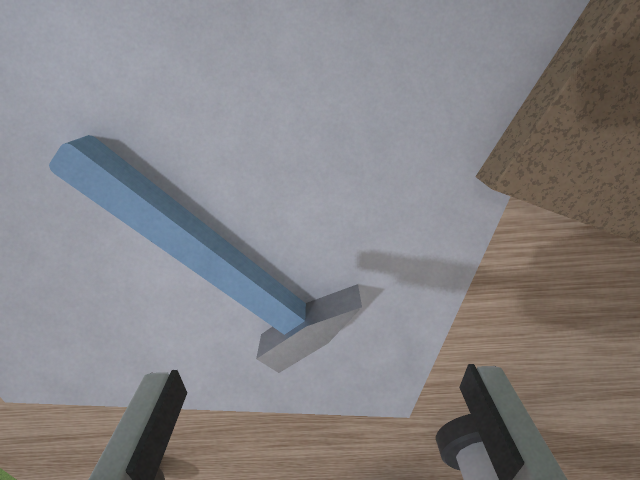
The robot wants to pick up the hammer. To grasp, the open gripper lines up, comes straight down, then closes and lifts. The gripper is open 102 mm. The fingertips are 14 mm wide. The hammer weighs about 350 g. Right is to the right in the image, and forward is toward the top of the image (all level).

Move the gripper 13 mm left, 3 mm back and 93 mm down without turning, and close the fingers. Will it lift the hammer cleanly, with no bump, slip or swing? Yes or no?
No

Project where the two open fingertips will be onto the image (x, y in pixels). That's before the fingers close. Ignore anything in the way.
(219, 248) and (379, 245)
